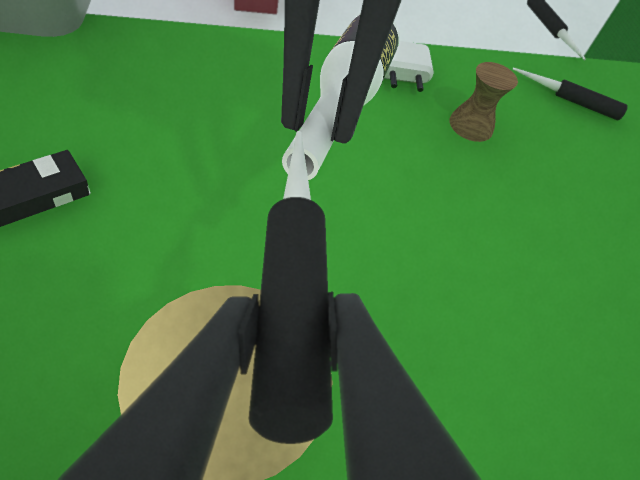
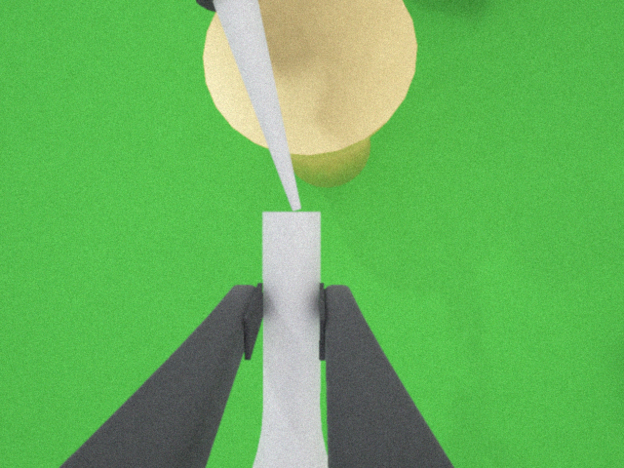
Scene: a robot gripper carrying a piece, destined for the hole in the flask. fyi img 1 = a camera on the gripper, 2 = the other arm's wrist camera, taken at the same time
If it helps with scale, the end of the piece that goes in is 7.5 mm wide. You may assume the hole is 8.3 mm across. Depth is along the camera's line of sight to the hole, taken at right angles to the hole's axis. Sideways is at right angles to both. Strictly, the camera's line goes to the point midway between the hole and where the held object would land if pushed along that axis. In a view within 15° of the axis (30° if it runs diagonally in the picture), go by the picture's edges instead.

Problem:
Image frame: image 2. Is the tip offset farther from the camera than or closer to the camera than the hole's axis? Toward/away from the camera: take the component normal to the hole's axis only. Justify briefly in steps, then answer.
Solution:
Image 2: tip at [296, 209], hole at [291, 211]
Image 1: tip at [298, 133], hole at [300, 164]
Let g be the gap along the axis, d the offset away from image 2's camera, and s the offset to the right in image 2
s ≈ 0.9 mm
In image 2 it looks 0.4 mm out along the axis: 1.0 g = 0.4
In image 1 it looks -7.3 mm out along the axis: 0.59 g + 0.75 d + 0.29 s = -7.3
Solving: g = 0.4 mm, d = -10.4 mm
Final answer: closer

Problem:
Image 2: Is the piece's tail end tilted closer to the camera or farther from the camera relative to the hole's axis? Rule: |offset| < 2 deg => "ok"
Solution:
ok

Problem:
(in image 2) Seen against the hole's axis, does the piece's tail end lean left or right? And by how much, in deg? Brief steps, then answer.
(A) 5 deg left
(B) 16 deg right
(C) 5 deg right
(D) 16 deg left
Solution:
Tip at [296, 209]
30 mm back along its center line: [247, 39]
If it were straight, that would be at [297, 33]
The difference has a component of 50.0 px left
At about 5.91 px/mm, that's 50.0 / 5.91 = 8.5 mm
Its tail end leans asin(8.5 / 30) = 16° that way, so its tip points right
Final answer: D
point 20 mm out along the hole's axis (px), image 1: [277, 203]
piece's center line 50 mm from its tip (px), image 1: [295, 255]
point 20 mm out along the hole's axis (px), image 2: [291, 107]
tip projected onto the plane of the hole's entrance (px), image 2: [296, 211]
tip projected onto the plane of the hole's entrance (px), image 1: [299, 132]

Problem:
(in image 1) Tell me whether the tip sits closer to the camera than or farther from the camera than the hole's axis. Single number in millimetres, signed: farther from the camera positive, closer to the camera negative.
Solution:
-9.1
